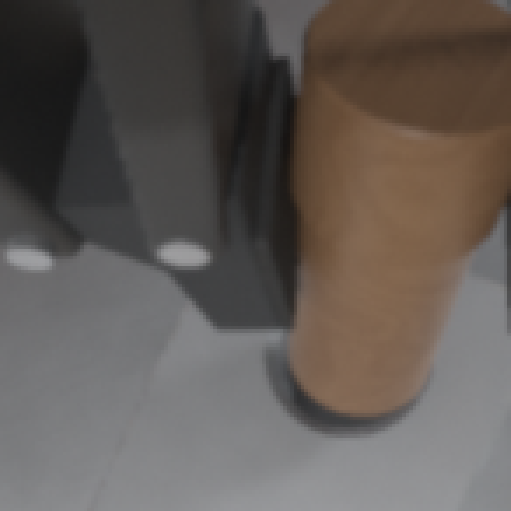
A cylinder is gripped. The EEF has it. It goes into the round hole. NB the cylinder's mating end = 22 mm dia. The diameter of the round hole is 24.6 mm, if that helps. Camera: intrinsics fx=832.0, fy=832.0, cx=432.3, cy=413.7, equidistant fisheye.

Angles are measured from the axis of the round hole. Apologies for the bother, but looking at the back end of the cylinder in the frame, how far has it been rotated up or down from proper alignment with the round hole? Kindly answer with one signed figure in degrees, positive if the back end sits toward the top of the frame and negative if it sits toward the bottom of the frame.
+16°
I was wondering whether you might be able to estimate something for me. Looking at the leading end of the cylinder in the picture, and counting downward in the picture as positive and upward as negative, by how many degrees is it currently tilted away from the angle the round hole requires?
+16°
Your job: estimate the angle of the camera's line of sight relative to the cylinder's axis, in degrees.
30°
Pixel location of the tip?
(360, 350)
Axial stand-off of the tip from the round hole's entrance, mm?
Can't tell exactly from nearly end-on: roughly 2 to 17 mm. A look from the side would settle it.
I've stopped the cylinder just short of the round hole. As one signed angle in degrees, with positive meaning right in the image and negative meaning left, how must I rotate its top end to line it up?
-8°
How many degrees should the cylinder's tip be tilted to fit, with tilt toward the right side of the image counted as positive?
8°
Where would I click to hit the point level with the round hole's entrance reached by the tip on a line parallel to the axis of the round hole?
(363, 364)
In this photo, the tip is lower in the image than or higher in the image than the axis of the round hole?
Lower
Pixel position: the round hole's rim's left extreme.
(275, 352)
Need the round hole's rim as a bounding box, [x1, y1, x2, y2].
[275, 282, 423, 426]
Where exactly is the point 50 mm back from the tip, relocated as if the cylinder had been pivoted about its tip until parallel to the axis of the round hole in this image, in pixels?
(339, 222)
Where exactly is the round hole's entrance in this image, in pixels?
(349, 352)
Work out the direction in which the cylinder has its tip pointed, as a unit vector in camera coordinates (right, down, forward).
[-0.18, 0.43, 0.89]
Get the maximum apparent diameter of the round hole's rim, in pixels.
148 px
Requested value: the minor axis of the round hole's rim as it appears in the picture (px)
143 px
